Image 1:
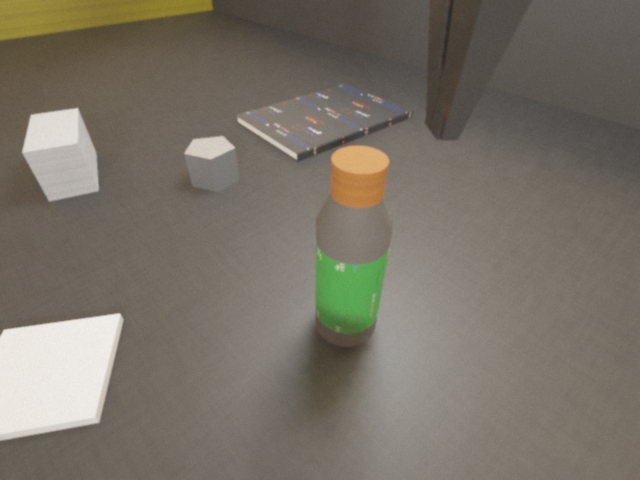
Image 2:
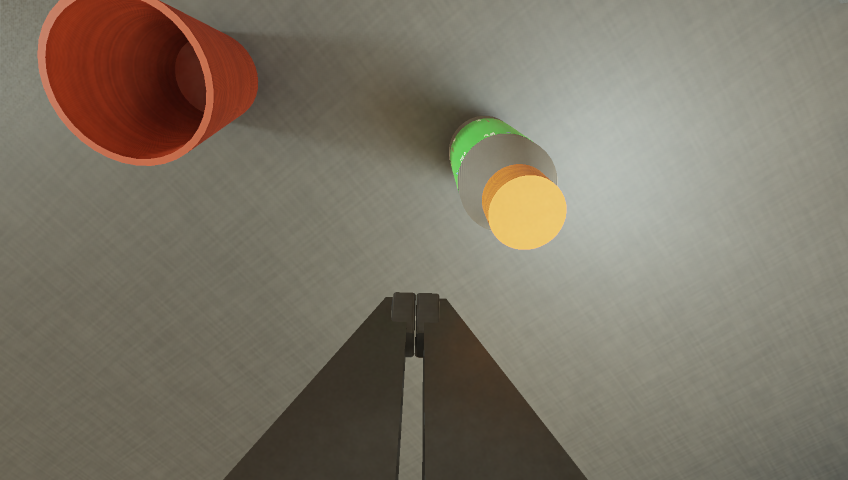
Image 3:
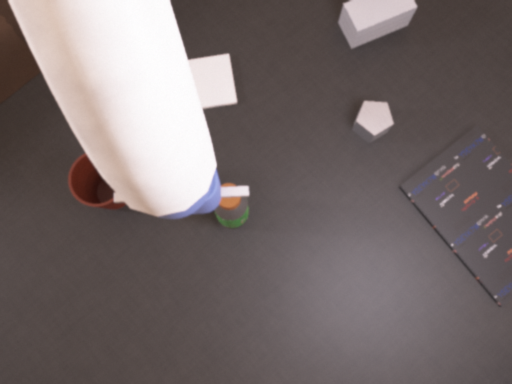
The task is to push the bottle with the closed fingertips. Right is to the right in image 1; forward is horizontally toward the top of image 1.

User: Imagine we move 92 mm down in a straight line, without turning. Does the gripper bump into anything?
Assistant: No
